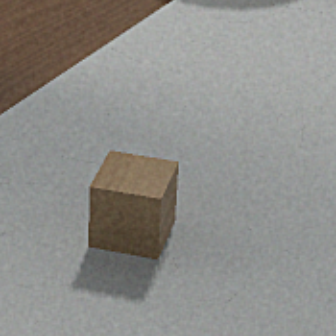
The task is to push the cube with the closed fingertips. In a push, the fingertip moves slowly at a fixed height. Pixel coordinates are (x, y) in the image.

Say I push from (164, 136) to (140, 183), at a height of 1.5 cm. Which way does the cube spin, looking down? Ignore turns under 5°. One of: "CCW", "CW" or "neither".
neither
